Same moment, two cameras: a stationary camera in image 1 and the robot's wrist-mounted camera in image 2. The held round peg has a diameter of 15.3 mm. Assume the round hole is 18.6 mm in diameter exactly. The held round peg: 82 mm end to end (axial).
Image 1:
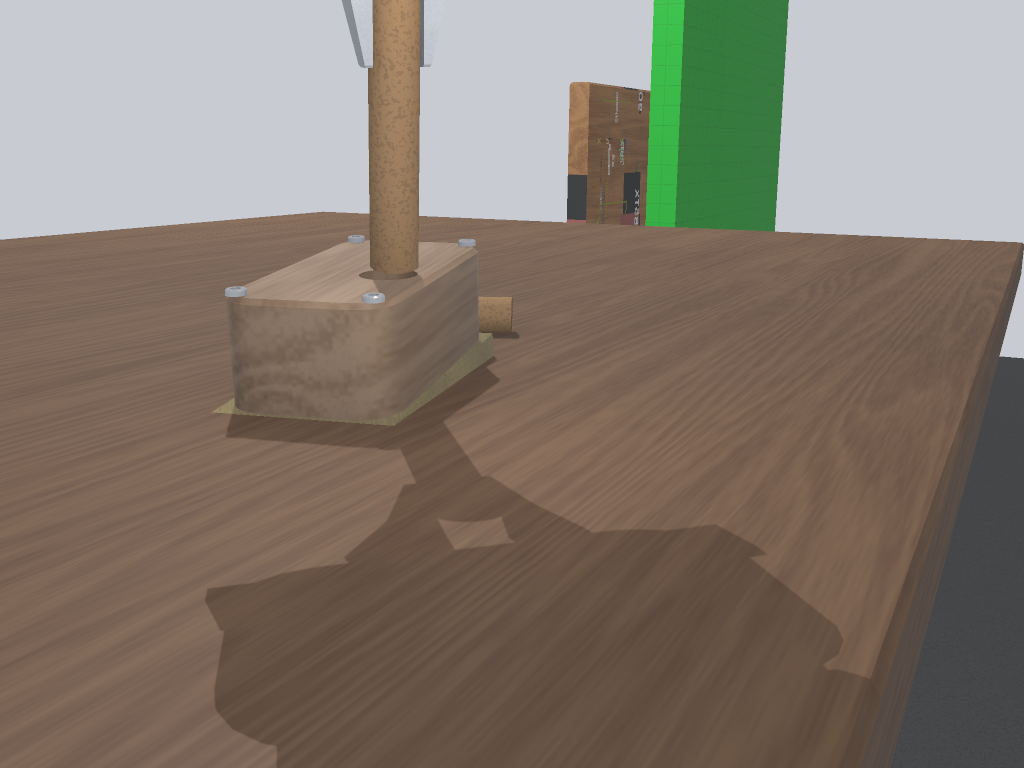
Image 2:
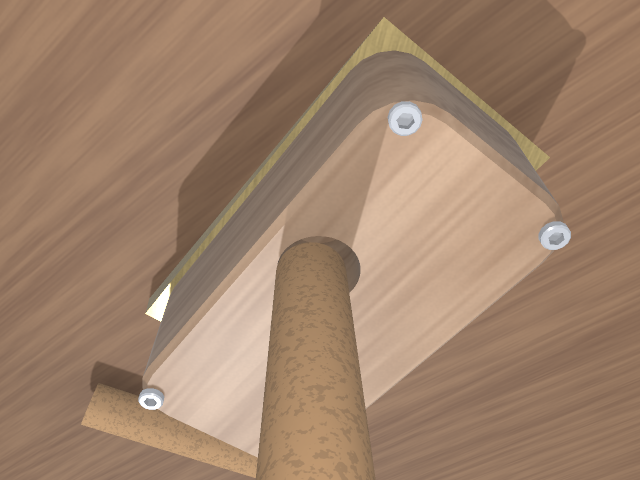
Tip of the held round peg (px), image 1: (394, 265)
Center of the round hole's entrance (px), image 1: (388, 274)
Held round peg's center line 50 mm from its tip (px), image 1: (394, 106)
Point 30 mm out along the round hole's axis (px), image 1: (384, 179)
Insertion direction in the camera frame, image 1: [0.01, 0.96, 0.29]
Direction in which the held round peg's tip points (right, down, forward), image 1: [-0.04, 0.90, 0.44]
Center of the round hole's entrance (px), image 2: (318, 271)
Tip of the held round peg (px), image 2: (311, 274)
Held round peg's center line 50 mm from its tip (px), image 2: (314, 437)
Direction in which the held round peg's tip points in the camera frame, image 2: [-0.02, -0.40, 0.91]
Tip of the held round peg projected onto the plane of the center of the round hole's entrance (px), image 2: (311, 266)
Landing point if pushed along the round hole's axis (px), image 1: (394, 274)

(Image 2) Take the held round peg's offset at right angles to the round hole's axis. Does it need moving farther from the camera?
Yes.

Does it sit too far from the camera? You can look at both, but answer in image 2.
No.

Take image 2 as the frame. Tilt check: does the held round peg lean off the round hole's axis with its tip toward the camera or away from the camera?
Away

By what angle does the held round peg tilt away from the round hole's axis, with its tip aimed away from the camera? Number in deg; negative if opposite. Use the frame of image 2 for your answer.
10

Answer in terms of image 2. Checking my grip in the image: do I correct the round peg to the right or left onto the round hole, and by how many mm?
Right, 1.6 mm

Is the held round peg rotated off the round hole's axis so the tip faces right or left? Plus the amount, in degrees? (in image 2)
Left, 1°
